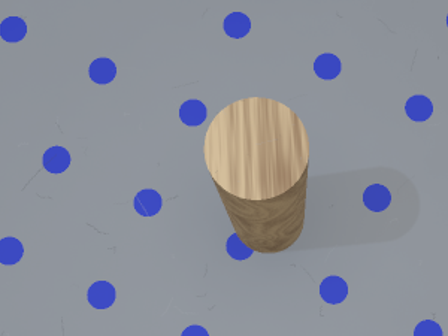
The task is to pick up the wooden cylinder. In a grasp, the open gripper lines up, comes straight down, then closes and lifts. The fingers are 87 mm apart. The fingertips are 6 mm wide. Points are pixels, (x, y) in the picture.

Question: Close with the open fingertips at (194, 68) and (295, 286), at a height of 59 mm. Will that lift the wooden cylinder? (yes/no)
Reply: yes
